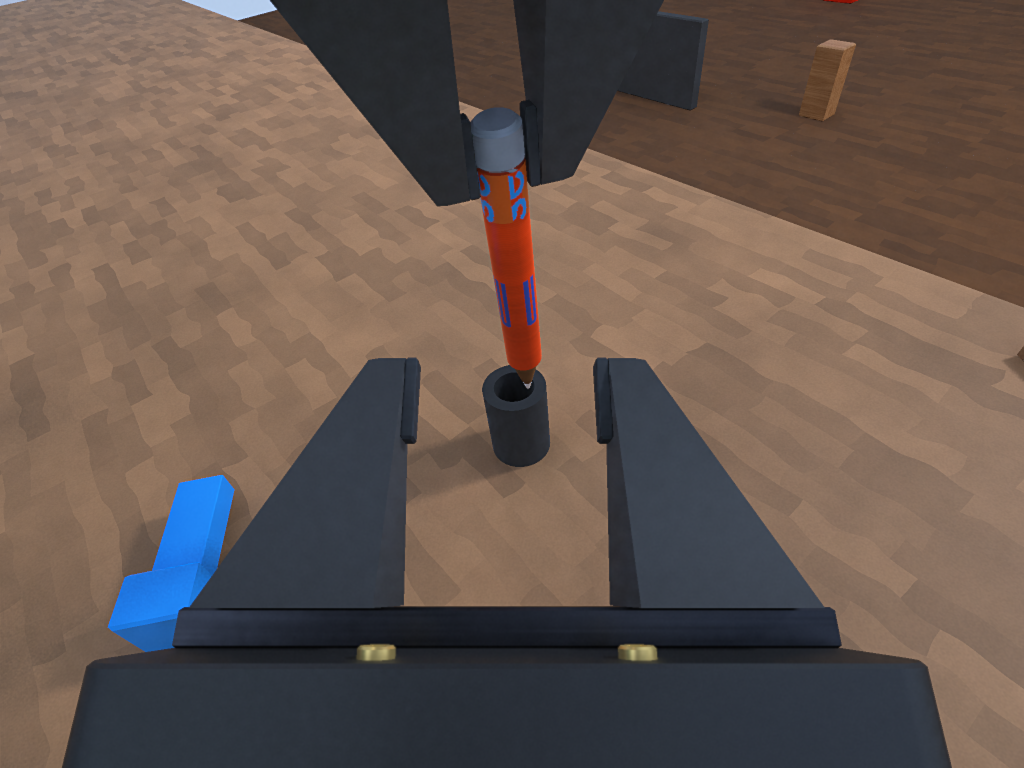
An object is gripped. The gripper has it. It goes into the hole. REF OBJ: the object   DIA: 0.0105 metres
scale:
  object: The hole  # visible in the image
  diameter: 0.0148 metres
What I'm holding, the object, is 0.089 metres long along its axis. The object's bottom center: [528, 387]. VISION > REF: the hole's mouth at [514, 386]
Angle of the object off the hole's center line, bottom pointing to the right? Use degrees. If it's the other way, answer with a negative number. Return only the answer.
1
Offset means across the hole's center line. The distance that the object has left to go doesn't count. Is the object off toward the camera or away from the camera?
toward the camera
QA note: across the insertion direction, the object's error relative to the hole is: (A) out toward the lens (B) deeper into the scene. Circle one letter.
A
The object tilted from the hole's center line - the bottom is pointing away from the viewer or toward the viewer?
away
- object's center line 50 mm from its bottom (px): [513, 271]
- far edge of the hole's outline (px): [512, 372]
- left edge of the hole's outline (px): [493, 389]
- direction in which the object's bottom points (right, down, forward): [0.10, 0.58, 0.81]
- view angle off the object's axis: 36 degrees
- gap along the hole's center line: 14.5 mm
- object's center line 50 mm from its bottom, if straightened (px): [514, 253]
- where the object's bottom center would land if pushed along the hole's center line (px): [531, 416]
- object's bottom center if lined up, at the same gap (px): [510, 357]
